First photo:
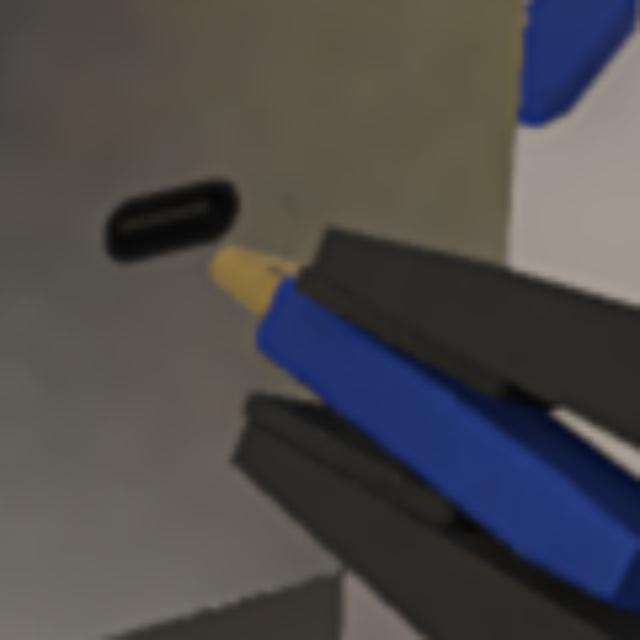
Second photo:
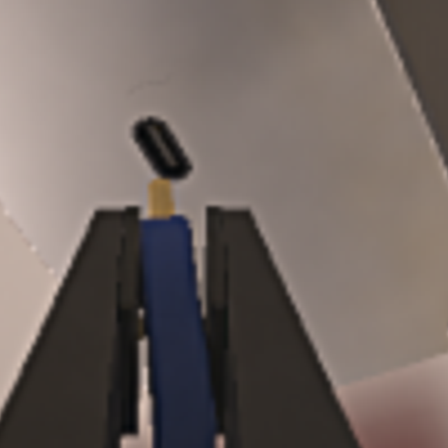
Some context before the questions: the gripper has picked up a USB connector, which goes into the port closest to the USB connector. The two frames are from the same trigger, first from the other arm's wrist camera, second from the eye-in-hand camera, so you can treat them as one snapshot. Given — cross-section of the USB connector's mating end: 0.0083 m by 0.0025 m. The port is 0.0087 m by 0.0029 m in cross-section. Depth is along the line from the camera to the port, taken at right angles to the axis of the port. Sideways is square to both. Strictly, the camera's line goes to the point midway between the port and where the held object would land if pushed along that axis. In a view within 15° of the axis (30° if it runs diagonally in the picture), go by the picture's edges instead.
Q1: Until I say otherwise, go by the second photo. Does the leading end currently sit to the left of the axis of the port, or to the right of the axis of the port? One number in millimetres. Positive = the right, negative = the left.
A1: -0.1
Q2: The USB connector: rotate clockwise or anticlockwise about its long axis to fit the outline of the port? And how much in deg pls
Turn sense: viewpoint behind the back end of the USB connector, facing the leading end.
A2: Anticlockwise, 25°
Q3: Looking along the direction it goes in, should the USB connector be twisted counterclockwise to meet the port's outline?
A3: Yes.
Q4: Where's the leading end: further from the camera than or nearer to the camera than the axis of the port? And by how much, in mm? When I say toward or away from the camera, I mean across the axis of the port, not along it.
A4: Nearer, 0.2 mm
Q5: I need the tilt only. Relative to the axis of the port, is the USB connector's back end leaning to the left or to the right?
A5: Right
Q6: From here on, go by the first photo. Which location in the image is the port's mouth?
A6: (171, 220)
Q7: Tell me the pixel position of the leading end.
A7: (259, 272)
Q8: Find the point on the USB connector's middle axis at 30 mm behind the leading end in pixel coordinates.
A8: (560, 499)
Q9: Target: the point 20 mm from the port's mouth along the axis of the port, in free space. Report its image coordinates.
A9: (359, 336)
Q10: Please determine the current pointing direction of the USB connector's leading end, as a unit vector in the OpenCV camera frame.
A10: [-0.53, -0.46, 0.72]
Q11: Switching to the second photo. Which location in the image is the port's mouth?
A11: (161, 150)
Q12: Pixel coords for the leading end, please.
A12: (160, 205)
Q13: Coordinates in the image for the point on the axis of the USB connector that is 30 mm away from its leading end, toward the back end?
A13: (182, 428)
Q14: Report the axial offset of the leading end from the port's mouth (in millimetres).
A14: 9.3 mm
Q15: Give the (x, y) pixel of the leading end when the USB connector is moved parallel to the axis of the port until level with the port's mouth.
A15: (161, 148)
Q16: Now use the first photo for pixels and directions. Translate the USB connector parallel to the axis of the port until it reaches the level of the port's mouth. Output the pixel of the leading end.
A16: (174, 220)
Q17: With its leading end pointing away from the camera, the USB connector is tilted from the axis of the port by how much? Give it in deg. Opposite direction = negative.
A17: -2
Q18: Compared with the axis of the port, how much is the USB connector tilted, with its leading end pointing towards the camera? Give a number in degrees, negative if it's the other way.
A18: 2
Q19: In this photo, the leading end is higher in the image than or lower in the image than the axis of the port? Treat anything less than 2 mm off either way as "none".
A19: none
